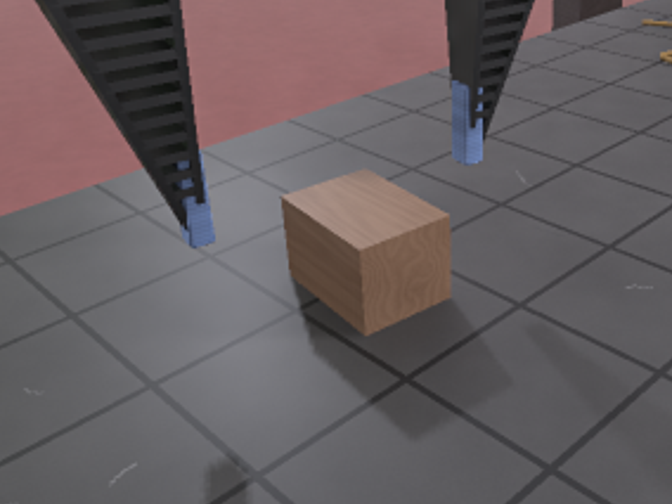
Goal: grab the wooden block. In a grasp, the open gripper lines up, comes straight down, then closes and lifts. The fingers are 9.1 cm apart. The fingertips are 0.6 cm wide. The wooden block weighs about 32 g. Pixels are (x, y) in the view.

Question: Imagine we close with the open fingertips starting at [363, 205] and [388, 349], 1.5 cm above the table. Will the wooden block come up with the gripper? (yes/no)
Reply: yes
